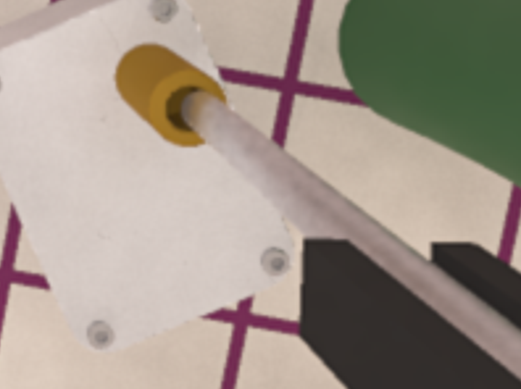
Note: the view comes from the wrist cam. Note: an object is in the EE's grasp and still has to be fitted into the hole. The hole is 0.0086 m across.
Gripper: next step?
Swing the object's rear end 5° right and 3° down in the image, pivoting on its tip. Shift the object 1.8 mm left. Then slide it straight in.
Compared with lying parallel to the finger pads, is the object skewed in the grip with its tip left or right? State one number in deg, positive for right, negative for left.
6
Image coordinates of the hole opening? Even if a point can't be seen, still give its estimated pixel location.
[189, 109]
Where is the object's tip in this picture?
[201, 110]
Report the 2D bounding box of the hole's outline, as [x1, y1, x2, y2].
[166, 87, 212, 131]
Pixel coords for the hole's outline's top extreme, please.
[189, 87]
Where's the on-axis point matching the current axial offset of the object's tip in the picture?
[191, 111]
